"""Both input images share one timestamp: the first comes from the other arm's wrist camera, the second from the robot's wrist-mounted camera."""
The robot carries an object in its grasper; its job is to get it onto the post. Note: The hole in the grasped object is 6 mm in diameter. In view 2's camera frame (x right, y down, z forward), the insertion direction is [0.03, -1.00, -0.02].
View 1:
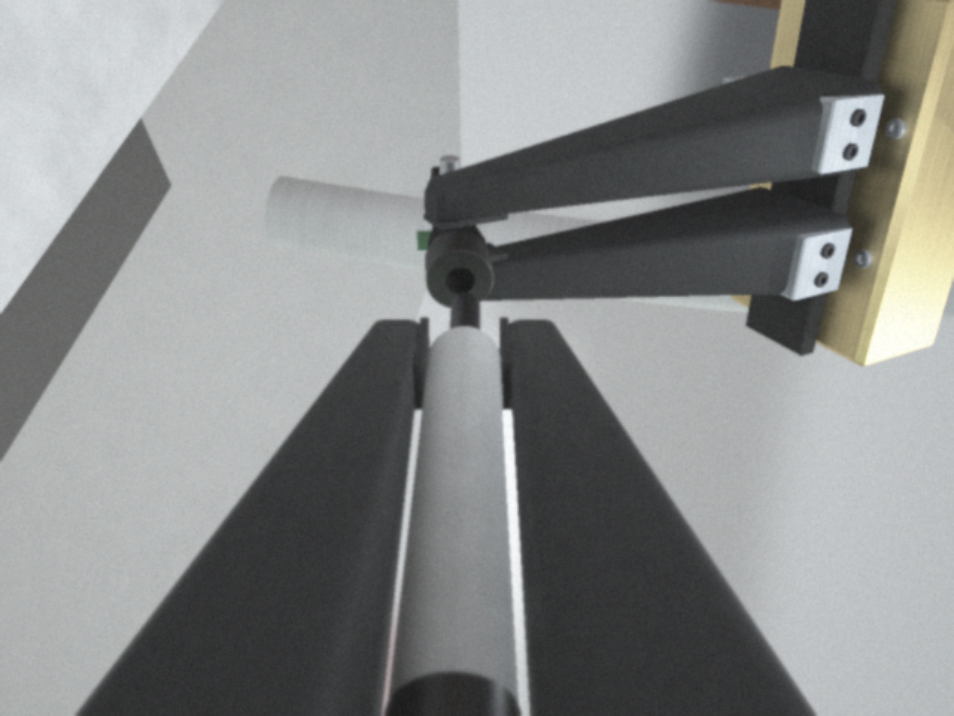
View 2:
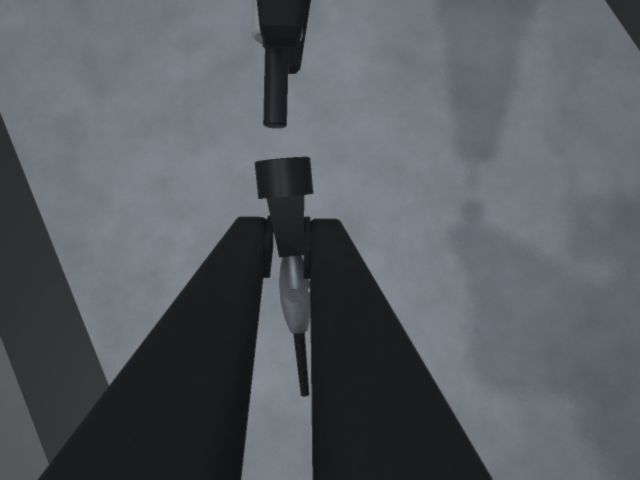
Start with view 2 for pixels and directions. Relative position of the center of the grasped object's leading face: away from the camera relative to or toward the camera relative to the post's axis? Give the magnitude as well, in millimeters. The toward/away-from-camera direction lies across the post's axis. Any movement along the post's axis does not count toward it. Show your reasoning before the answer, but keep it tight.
View 2: leading end at (282, 159), post at (275, 126)
View 1: leading end at (460, 281), post at (465, 305)
Let g be the gap along the axis, d the offset away from view 2's camera, and s the offset to the right in view 2
s ≈ 1.9 mm
In view 2 it looks 7.7 mm out along the axis: 0.98 g + 0.19 d = 7.7
In view 1 it looks -1.3 mm across the axis (right is positive): -1.0 d - 0.07 s = -1.3
Solving: g = 7.6 mm, d = 1.2 mm
Answer: Away, 1.2 mm

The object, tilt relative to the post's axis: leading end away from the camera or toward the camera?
Toward

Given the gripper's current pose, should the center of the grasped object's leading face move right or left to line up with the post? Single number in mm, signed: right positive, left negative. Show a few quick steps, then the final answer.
Leading end at (282, 159), post at (275, 126)
Gap along the axis ≈ 7.6 mm
Pushed straight on, it lands at (283, 127)
Its miss has a component of 8.1 px right
Scale that way ≈ 4.18 px/mm
Offset = 8.1 / 4.18 = 1.9 mm
Answer: -1.9

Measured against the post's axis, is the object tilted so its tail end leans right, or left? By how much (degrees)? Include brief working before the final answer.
Leading end at (282, 159)
50 mm back along its center line: (301, 358)
If it were straight, that would be at (277, 365)
The difference has a component of 24.6 px right
At about 4.03 px/mm, that's 24.6 / 4.03 = 6.1 mm
Its tail end leans asin(6.1 / 50) = 7° that way, so its leading end points left
Answer: Right, 7 degrees

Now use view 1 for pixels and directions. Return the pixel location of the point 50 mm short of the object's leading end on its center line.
(446, 182)

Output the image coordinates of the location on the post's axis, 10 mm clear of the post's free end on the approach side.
(466, 285)

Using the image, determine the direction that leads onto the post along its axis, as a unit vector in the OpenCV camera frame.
[0.00, 0.48, -0.88]

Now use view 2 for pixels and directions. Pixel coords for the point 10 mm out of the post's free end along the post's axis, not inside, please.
(274, 168)

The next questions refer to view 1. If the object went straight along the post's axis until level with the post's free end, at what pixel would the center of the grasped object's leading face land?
(459, 296)

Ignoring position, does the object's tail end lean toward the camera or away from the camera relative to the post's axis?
Toward

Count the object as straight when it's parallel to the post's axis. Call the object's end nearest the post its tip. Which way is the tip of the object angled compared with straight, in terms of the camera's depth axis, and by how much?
Away from the camera, 7°
